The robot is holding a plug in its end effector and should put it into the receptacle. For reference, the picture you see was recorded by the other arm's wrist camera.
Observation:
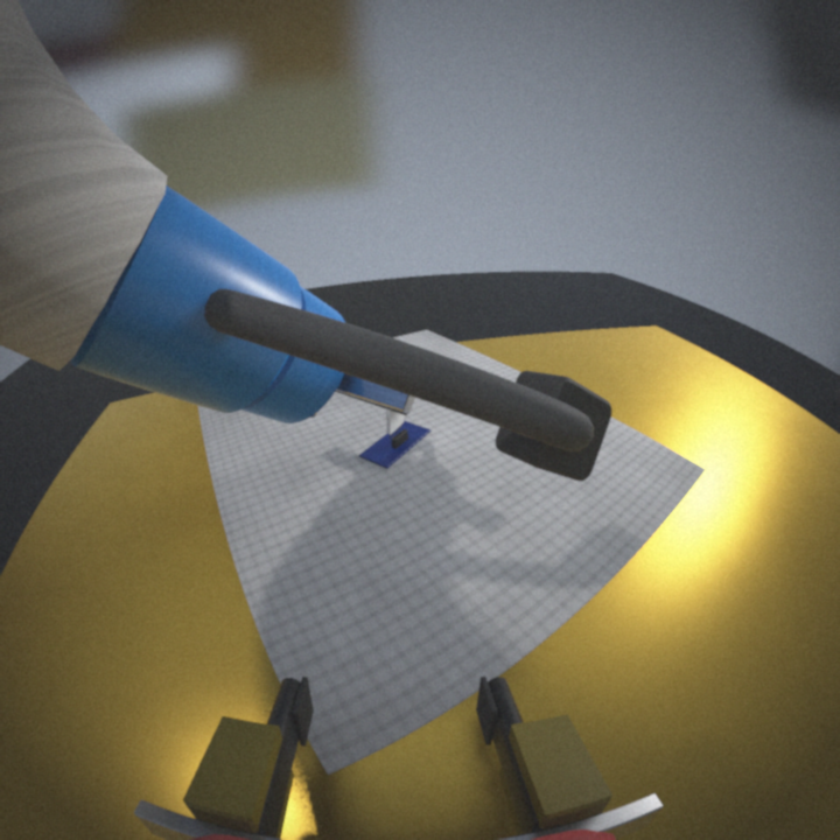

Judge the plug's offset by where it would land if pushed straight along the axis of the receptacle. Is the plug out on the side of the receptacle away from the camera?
No
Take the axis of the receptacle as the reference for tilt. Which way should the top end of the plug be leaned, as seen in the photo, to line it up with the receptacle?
Left
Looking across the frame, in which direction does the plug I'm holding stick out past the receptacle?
To the left.
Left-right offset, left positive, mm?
3.2 mm
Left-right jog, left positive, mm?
-3.2 mm
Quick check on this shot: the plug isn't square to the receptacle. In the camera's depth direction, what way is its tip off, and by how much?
Away from the camera, 13°
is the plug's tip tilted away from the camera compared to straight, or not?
yes
